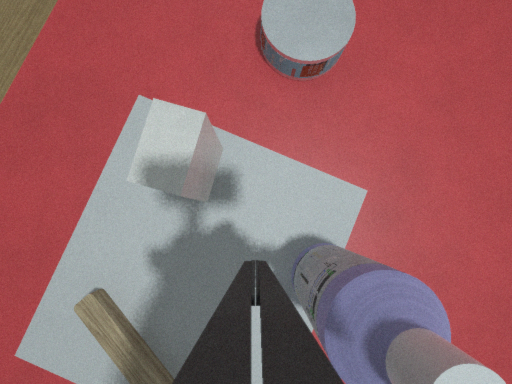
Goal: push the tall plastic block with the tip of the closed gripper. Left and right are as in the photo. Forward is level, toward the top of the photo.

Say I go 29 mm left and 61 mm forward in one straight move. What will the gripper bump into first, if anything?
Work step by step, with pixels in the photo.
Path of the gripper's tip: (255, 265) to (188, 121)
Height above the table: 147 mm to 147 mm
Nothing is in the way.
Answer: Nothing
